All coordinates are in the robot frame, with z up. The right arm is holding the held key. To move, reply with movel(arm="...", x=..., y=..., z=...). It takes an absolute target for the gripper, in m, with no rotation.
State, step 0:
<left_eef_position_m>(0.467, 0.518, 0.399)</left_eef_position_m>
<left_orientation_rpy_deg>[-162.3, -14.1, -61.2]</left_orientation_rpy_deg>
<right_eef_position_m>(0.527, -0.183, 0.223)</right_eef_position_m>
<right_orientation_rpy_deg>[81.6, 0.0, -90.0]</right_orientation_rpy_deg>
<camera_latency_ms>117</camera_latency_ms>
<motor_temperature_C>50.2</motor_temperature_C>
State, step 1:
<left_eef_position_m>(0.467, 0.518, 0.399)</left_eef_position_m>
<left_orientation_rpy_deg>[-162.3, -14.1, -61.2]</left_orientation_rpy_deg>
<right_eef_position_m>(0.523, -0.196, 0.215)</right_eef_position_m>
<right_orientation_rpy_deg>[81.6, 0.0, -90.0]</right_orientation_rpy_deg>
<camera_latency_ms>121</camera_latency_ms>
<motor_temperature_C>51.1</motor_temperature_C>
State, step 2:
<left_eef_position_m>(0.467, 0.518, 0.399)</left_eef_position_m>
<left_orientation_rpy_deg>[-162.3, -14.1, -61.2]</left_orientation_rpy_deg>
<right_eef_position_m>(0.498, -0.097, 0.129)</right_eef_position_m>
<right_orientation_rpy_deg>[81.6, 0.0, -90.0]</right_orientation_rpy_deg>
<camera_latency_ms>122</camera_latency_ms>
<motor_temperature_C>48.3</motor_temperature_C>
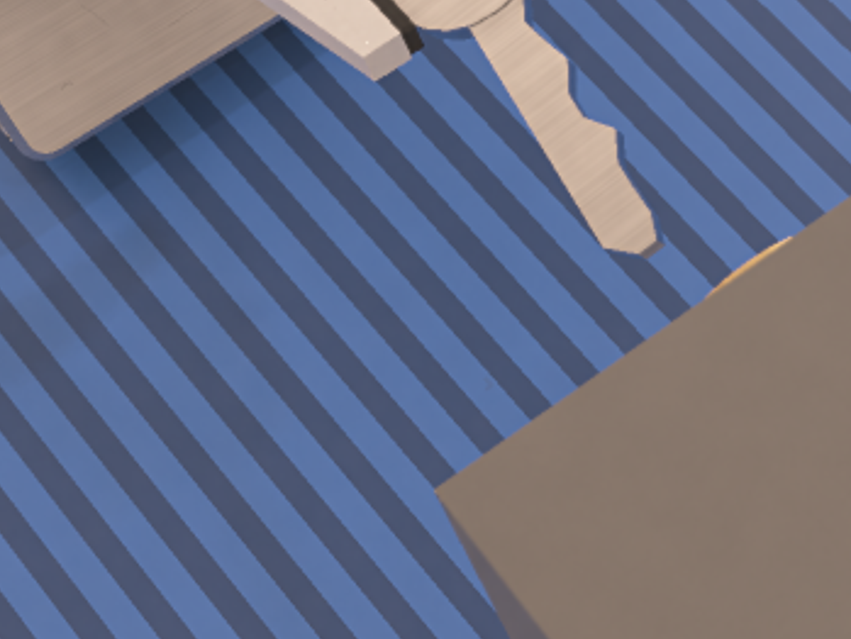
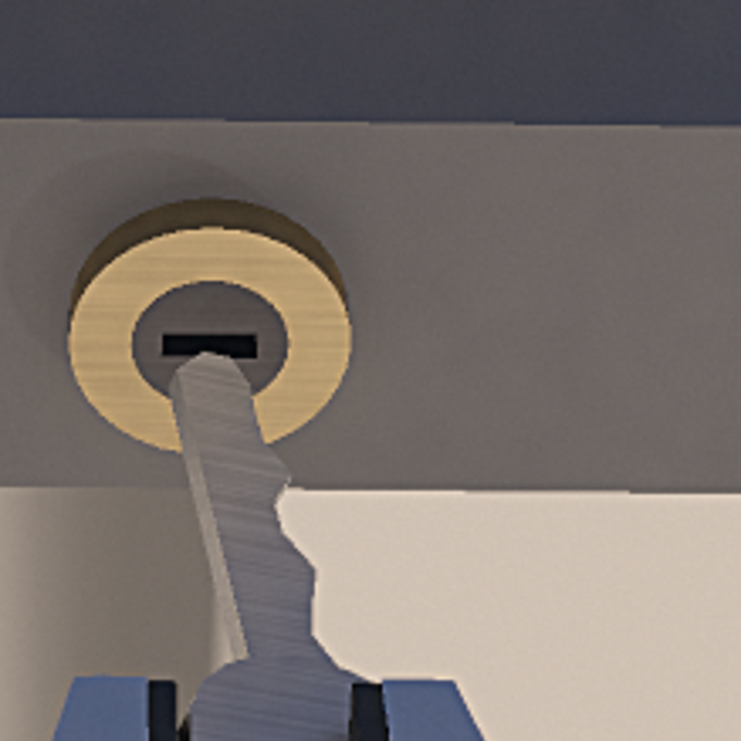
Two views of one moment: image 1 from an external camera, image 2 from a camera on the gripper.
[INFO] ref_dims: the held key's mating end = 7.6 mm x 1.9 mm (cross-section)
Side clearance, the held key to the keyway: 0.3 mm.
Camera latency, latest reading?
122 ms

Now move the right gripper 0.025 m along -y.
movel(arm="right", x=0.498, y=-0.122, z=0.129)
